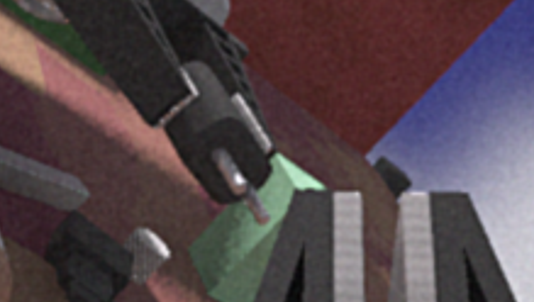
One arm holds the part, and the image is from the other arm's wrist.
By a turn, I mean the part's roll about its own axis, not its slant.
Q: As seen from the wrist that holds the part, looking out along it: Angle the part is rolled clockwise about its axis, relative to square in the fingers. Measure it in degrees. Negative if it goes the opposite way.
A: -13

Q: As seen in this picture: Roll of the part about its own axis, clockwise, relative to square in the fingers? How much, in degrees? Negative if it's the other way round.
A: +13

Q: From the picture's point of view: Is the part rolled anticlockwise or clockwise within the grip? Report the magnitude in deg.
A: Clockwise, 13°
